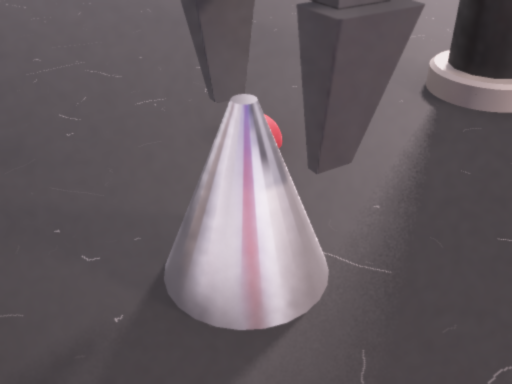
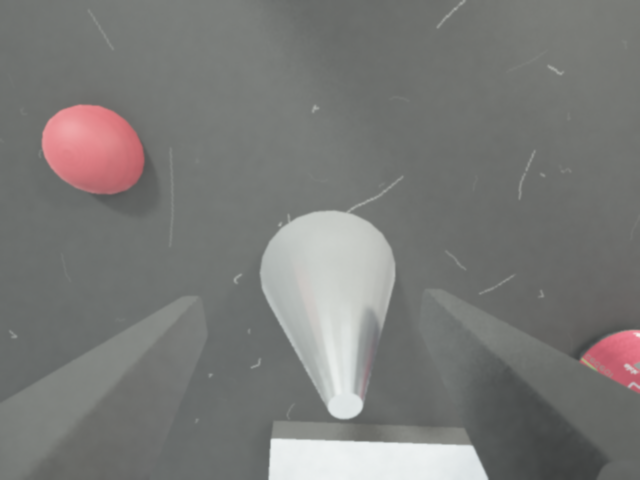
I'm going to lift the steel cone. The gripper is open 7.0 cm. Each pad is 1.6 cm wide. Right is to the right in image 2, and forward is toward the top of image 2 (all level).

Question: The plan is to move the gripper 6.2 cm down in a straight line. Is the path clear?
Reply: No
